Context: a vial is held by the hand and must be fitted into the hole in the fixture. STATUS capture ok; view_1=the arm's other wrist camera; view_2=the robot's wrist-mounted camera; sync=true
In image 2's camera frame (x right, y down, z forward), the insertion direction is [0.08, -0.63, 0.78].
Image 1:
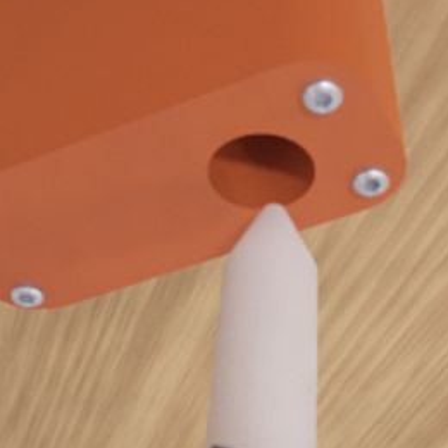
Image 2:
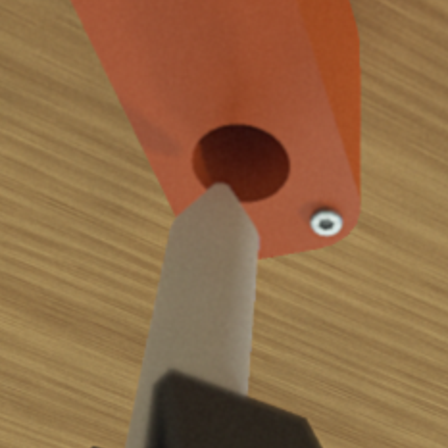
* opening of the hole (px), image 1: (261, 173)
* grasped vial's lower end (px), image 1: (273, 211)
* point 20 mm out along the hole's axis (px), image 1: (262, 299)
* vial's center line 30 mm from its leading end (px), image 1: (262, 418)
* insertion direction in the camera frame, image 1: [-0.06, -0.77, 0.64]
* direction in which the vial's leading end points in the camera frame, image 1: [0.00, -0.75, 0.66]
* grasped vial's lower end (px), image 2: (220, 191)
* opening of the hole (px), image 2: (240, 164)
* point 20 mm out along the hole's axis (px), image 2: (224, 265)
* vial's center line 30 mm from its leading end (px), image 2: (197, 355)
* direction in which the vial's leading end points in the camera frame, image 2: [0.04, -0.59, 0.81]
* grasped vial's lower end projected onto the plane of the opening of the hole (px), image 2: (224, 170)
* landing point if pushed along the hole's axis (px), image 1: (273, 184)
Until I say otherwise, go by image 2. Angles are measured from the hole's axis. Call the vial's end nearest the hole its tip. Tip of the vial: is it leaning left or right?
Left.
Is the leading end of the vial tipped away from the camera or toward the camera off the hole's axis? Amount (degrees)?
away, 3°
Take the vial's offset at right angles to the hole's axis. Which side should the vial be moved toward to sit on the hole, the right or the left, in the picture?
right
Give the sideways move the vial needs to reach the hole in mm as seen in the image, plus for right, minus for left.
+2.1 mm
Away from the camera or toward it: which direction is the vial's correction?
Toward the camera.
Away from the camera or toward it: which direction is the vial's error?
Away from the camera.
